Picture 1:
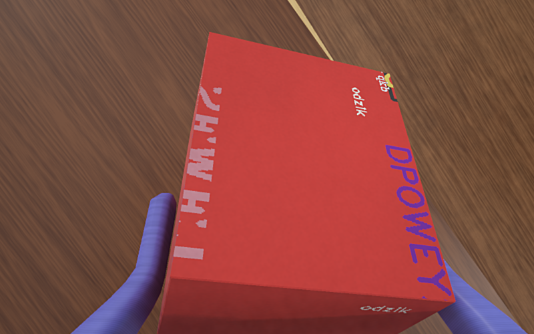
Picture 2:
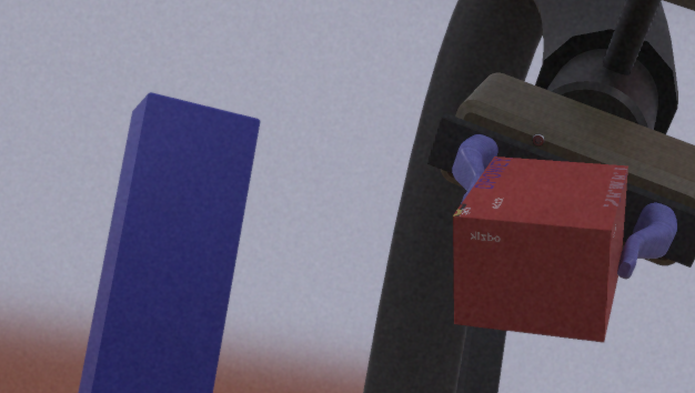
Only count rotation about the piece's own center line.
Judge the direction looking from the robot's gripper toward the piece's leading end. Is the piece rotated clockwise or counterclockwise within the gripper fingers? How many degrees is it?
clockwise, 18 deg
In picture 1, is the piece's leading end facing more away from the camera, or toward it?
away
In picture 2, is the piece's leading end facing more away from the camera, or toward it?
toward
